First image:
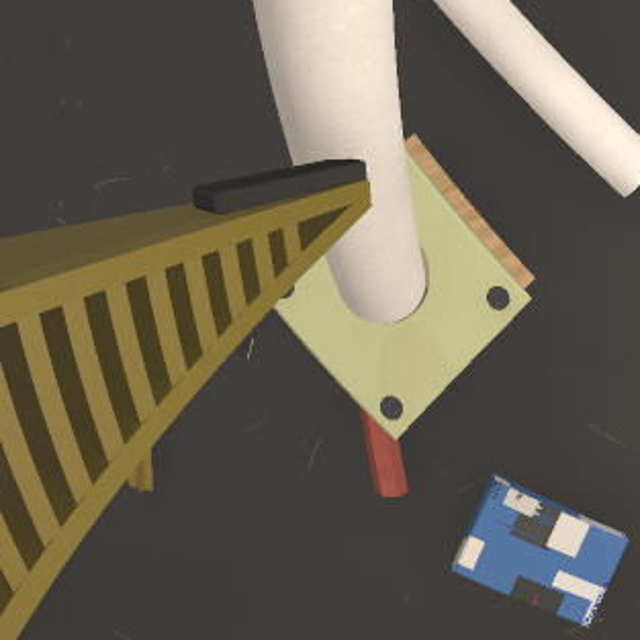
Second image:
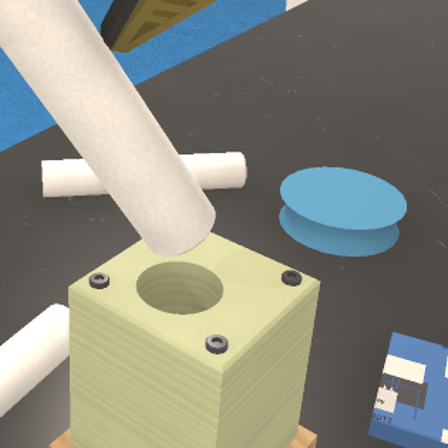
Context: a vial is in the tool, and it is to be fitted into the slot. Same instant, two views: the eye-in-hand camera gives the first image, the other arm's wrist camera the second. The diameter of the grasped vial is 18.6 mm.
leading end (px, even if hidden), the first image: (381, 281)
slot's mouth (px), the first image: (381, 271)
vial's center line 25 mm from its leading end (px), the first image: (362, 213)
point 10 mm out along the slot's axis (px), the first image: (376, 275)
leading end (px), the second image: (183, 230)
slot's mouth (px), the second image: (179, 286)
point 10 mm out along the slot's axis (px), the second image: (181, 253)
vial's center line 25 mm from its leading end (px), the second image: (132, 157)
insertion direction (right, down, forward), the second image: [-0.03, 0.90, 0.44]
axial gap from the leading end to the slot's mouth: 15.7 mm
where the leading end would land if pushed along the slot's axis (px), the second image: (180, 282)
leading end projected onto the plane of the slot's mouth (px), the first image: (388, 274)
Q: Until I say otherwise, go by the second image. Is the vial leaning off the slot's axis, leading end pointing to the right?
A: yes
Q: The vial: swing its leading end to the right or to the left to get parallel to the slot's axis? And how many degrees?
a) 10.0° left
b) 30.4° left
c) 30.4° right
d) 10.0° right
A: b
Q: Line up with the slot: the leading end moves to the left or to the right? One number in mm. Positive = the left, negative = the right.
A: 0.1
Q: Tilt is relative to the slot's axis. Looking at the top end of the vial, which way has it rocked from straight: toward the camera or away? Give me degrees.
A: Toward the camera, 9.9°
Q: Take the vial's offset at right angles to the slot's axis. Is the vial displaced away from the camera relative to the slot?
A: Yes
